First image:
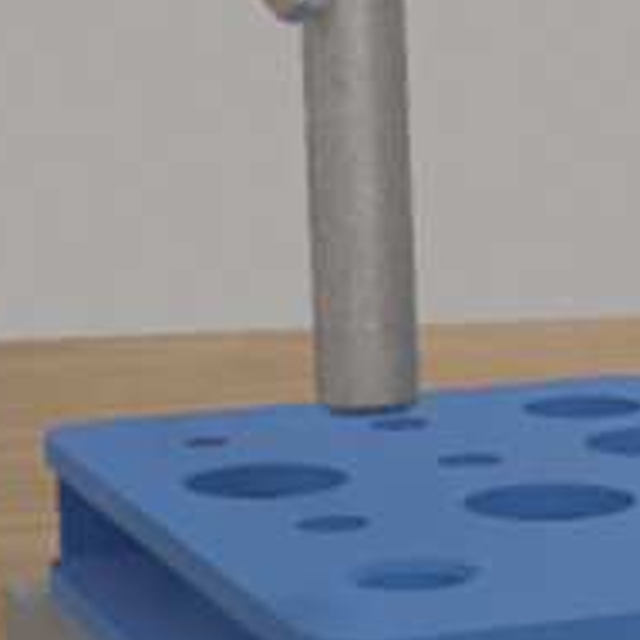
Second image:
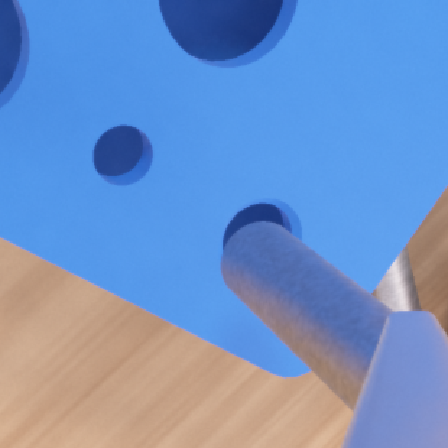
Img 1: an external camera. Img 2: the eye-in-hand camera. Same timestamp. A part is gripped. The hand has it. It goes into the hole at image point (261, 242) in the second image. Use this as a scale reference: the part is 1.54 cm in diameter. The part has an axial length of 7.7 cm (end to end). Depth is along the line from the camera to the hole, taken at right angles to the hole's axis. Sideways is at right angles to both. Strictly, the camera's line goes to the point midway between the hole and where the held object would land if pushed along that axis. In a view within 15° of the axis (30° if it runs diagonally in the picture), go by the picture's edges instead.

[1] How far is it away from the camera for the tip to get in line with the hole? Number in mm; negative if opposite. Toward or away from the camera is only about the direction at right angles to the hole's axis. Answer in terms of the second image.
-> 13

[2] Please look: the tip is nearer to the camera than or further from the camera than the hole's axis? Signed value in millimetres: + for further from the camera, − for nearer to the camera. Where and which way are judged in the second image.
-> -13

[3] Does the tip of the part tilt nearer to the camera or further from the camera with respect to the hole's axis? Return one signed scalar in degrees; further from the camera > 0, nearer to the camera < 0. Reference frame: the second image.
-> 5
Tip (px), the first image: (368, 412)
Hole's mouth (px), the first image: (411, 574)
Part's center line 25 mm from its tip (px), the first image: (362, 243)
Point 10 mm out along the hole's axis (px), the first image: (409, 506)
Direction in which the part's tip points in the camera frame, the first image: [0.04, 1.00, 0.04]
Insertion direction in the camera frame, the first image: [0.02, 0.99, 0.13]
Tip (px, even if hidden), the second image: (255, 258)
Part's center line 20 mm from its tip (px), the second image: (299, 296)
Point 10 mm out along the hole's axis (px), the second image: (282, 260)
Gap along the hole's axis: 21 mm
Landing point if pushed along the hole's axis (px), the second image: (210, 217)
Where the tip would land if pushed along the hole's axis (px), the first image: (372, 555)

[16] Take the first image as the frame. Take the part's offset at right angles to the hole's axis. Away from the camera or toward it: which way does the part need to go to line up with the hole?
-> toward

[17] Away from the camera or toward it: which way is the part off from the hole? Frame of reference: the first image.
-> away
